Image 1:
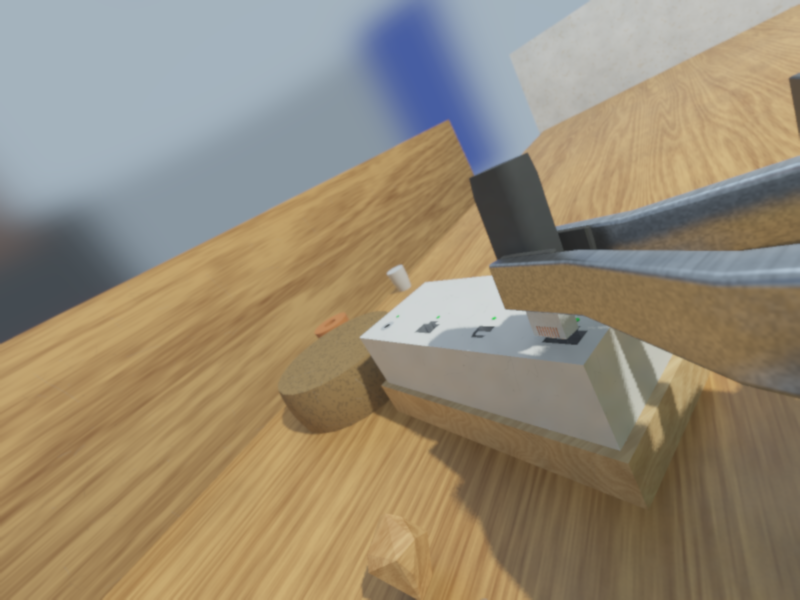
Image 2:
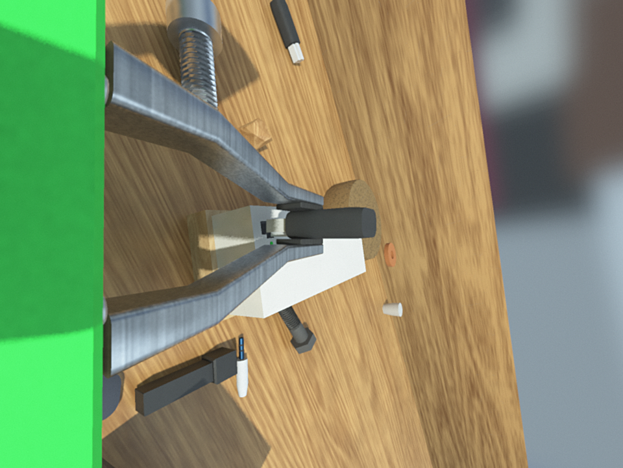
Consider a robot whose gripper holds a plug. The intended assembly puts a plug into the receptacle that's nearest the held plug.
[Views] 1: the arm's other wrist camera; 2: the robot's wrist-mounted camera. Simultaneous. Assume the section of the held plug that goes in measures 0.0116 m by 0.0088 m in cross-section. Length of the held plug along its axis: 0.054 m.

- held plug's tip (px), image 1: [556, 332]
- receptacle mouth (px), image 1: [564, 336]
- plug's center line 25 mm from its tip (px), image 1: [530, 259]
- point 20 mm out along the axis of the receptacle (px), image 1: [540, 282]
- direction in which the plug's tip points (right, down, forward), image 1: [0.40, 0.88, 0.24]
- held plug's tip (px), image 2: [273, 226]
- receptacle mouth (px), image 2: [269, 227]
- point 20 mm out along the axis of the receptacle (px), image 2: [298, 222]
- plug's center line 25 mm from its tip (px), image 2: [312, 224]
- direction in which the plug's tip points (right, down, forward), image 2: [-0.82, 0.01, 0.57]
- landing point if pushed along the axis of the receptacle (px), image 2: [271, 226]
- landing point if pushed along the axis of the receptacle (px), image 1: [558, 337]
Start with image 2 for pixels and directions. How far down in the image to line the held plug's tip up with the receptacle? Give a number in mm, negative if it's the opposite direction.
0.2
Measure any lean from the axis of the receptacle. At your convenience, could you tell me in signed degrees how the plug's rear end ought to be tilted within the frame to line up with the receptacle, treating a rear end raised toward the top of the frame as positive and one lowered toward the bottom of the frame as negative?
+6.3°
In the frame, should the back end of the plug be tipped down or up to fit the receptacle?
up
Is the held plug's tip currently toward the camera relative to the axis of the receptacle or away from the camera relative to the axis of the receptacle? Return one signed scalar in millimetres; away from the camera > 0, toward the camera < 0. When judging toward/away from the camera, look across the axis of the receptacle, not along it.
1.8
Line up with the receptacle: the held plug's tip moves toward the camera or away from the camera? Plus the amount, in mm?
toward, 1.8 mm
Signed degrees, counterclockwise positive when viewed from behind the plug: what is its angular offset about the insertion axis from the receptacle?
-3.7
